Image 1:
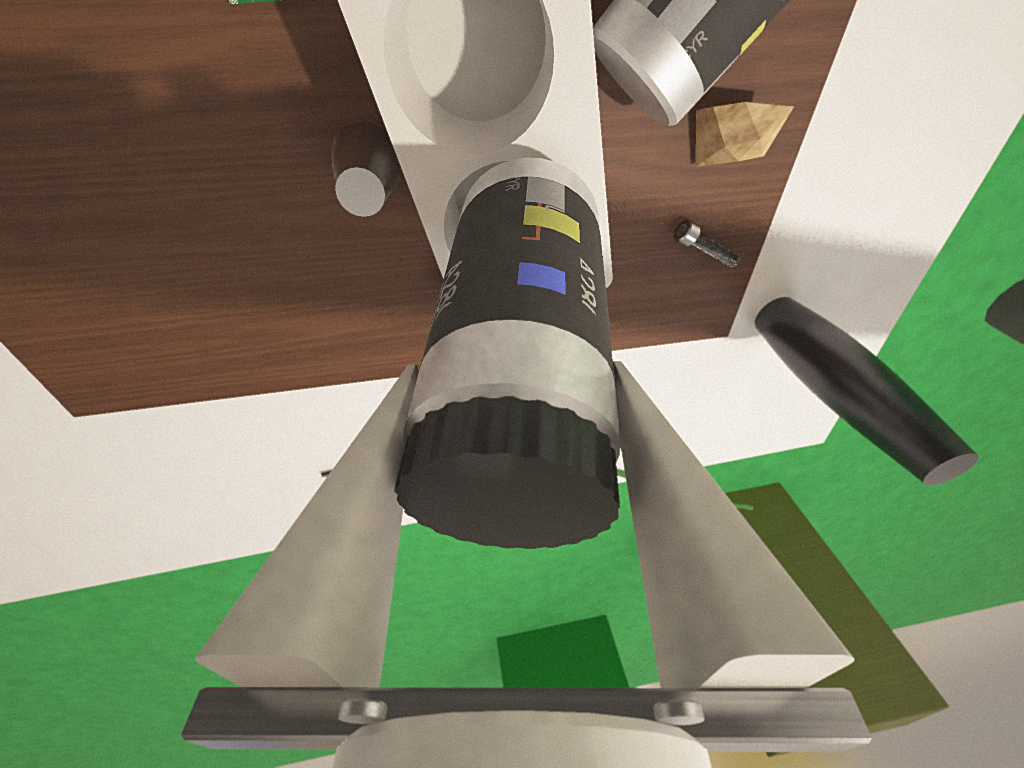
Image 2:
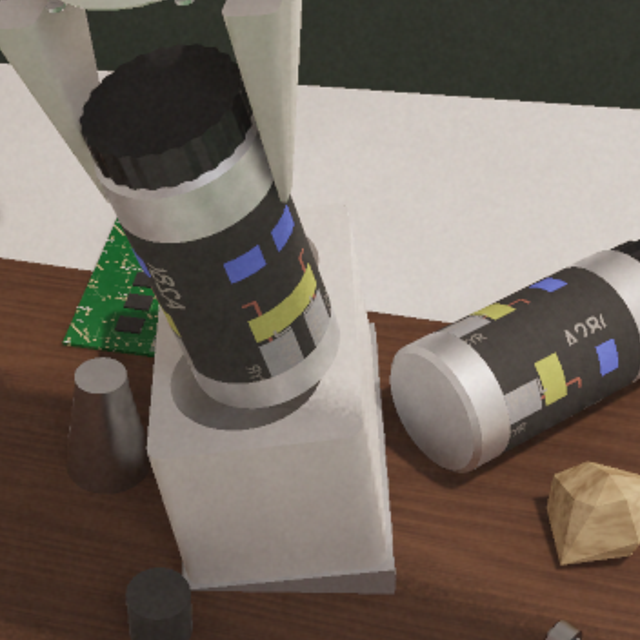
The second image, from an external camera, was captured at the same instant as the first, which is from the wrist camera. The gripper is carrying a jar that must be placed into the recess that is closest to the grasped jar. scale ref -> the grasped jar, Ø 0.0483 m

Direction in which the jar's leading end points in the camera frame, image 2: [0.32, 0.67, 0.67]
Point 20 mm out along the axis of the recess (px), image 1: [510, 258]

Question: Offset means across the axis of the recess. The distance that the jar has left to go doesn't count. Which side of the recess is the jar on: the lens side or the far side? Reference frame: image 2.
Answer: the far side

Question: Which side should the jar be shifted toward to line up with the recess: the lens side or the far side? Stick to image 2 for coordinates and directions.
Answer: the lens side

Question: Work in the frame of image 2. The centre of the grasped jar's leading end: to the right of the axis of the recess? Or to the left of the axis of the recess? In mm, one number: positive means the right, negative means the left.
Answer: +8
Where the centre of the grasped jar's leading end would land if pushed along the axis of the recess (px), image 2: [270, 363]
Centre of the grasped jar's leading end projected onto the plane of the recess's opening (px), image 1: [528, 218]

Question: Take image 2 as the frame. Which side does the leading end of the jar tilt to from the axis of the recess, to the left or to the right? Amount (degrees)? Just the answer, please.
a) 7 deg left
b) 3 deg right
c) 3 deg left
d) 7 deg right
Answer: d

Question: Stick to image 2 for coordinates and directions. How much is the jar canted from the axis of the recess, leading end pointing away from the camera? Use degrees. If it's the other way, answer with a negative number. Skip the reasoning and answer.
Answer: +5
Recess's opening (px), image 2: [246, 374]

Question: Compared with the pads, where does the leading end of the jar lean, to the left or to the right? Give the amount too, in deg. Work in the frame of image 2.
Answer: Right, 4 deg
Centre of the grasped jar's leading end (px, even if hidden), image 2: [267, 351]
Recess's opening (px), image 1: [510, 232]
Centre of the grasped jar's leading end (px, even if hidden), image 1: [529, 224]
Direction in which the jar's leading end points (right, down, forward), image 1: [0.08, -0.78, 0.62]
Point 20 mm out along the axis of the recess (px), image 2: [234, 328]
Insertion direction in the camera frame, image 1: [0.01, -0.70, 0.71]
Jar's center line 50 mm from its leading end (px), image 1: [521, 320]
